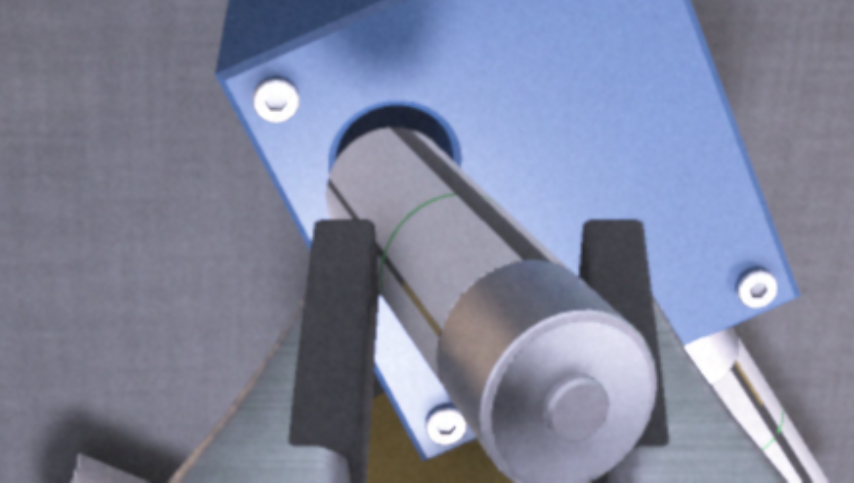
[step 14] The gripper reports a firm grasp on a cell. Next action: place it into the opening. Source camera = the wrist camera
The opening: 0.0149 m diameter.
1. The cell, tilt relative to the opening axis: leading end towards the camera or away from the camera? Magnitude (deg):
Away, 5°
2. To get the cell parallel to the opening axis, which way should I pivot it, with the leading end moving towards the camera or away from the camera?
Towards
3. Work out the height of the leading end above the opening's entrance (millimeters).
16.7 mm
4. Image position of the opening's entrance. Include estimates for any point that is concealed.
(395,162)
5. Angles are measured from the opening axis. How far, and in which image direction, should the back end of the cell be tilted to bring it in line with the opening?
13° to the left
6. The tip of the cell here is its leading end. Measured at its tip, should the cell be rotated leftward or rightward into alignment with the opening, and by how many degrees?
Rightward, 13°
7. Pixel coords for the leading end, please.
(387,189)
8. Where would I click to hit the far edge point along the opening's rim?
(403,214)
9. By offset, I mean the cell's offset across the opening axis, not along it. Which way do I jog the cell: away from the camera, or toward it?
away
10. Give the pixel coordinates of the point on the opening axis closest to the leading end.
(405,226)
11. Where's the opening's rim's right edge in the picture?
(453,152)
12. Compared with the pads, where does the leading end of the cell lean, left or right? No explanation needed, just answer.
Left
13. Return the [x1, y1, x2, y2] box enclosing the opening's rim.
[335, 107, 454, 215]
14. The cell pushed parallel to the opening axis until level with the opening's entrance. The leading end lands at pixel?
(379,128)
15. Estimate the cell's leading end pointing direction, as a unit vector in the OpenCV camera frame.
[-0.34, -0.19, 0.92]
